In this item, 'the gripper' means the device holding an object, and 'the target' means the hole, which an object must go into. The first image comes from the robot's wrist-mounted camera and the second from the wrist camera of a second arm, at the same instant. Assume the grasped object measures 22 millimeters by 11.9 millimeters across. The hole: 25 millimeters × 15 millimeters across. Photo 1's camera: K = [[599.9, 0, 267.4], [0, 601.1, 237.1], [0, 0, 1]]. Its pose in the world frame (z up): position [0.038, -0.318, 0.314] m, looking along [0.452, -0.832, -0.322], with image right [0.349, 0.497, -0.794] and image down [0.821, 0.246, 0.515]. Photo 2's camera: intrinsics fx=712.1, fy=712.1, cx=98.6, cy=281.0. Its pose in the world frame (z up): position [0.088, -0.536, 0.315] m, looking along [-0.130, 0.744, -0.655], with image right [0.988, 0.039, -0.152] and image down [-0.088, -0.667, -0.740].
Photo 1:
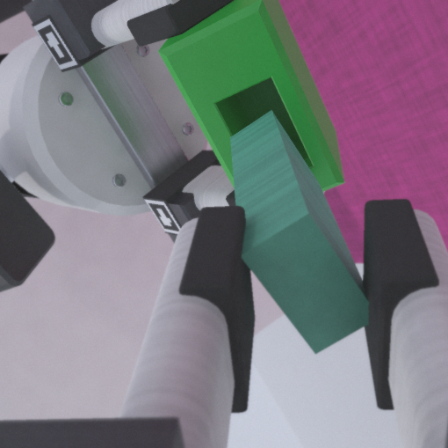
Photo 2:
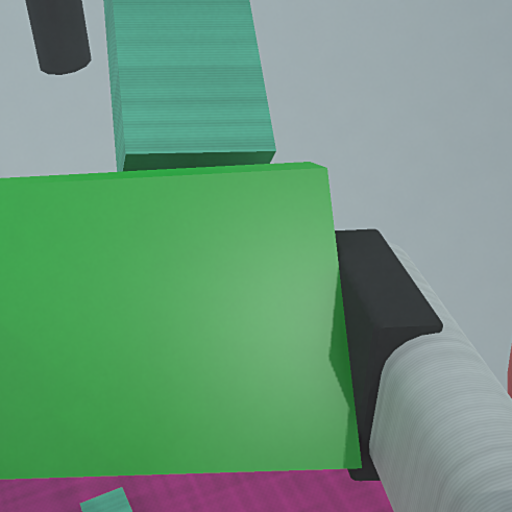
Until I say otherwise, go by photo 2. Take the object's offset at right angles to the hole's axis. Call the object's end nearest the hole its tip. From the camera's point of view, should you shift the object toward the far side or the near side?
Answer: The near side
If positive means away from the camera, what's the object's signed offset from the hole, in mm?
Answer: +0.7 mm
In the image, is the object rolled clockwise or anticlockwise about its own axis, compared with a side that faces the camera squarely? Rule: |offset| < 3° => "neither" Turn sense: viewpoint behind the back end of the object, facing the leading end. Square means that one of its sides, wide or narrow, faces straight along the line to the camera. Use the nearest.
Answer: Anticlockwise
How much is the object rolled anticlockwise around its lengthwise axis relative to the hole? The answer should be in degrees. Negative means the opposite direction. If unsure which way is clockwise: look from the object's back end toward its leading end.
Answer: 7
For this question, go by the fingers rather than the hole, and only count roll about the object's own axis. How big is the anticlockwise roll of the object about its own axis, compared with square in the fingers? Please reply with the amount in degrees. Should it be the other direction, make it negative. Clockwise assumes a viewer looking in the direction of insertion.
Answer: 29
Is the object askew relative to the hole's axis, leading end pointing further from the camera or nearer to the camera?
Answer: Nearer
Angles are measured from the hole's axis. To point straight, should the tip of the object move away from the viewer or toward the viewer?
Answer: away
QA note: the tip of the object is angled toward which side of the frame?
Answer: Right
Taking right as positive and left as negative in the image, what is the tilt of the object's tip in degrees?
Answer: 3°
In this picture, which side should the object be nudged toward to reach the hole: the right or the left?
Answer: It should be nudged toward the left.
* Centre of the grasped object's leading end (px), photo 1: (275, 160)
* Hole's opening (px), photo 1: (265, 135)
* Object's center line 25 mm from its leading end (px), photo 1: (286, 197)
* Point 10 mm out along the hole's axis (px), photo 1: (263, 151)
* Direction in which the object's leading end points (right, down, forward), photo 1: [-0.08, -0.43, 0.90]
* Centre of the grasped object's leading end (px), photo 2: (194, 174)
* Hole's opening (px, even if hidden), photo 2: (160, 201)
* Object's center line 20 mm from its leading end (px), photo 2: (180, 66)
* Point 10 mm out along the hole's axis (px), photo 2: (156, 140)
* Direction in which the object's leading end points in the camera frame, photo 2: [0.06, 0.92, -0.38]
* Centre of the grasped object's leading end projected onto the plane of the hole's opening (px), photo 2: (195, 200)
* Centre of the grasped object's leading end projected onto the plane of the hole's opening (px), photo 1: (275, 153)
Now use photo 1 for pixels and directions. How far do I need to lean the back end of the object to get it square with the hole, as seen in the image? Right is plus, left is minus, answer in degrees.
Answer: -6°
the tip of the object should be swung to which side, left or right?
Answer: right
